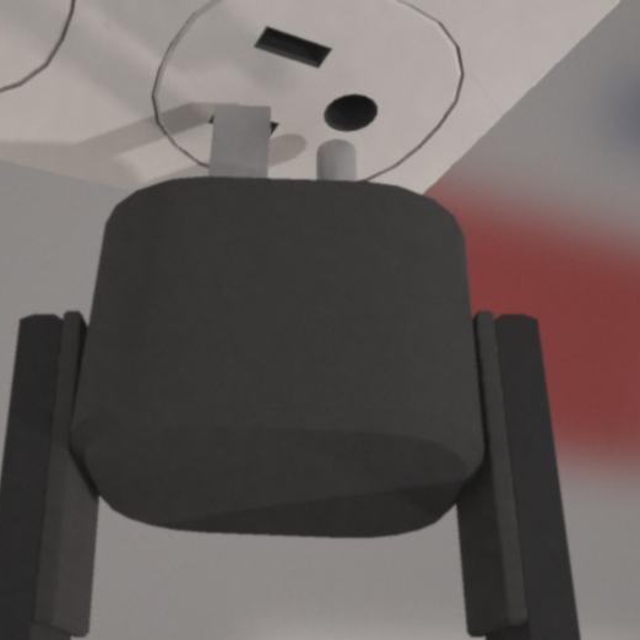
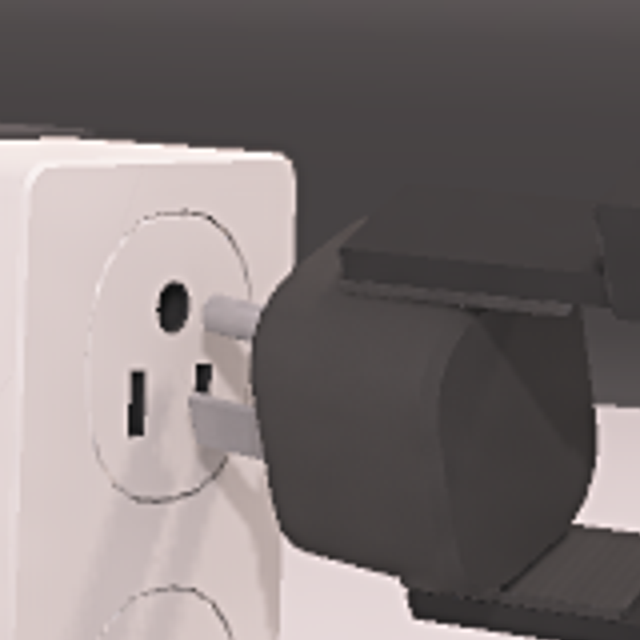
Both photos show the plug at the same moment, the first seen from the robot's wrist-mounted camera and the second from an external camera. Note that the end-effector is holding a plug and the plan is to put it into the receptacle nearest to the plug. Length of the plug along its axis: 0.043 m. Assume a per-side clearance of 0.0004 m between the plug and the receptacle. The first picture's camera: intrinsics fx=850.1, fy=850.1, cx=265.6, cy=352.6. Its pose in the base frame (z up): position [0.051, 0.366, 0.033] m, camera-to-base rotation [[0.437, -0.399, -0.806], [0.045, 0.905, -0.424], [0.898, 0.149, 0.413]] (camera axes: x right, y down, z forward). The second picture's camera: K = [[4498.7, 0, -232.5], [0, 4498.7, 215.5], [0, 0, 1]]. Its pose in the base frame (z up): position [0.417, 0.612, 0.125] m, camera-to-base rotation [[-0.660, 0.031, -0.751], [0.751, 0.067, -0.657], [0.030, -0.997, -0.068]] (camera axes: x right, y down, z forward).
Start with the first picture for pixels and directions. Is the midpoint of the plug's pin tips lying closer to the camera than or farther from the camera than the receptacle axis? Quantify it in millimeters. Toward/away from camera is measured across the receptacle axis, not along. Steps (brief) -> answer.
The first picture: tip at (287, 148), receptacle at (307, 99)
The second picture: tip at (218, 354), receptacle at (171, 357)
Let g be the gap along the axis, d the offset away from the first picture's camera, and s the offset to the right in the first picture
s ≈ -2.8 mm
In the first picture it looks 5.3 mm out along the axis: 0.74 g + 0.68 d + 0.01 s = 5.3
In the second picture it looks -0.9 mm across the axis (down is positive): -0.62 d - 0.79 s = -0.9
Solving: g = 2.6 mm, d = 5.0 mm
Answer: farther, 5.0 mm
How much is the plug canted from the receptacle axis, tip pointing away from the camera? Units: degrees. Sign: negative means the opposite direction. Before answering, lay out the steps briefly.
Tip at (287, 148)
30 mm back along its center line: (279, 369)
If it were straight, that would be at (306, 376)
The difference has a component of 7.3 px closer to the camera
At about 4.07 px/mm, that's 7.3 / 4.07 = 1.8 mm
Its rear end leans asin(1.8 / 30) = 3° that way, so its tip points farther from the camera
Answer: 3
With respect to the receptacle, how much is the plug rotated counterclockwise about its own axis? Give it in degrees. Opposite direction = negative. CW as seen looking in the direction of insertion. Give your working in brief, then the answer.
Across its tip, its midline runs from (219, 146) to (356, 150)
Matched to the receptacle, that would run from (224, 125) to (346, 170)
So it's rolled about 26° counterclockwise
Answer: 26
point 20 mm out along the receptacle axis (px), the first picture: (321, 245)
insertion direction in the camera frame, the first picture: [-0.05, -0.90, 0.44]
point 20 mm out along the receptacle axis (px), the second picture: (309, 372)
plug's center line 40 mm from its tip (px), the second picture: (497, 423)
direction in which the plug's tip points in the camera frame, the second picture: [-0.73, -0.18, 0.67]
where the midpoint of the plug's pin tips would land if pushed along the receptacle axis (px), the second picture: (201, 352)
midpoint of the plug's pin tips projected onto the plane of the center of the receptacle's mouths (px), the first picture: (285, 131)
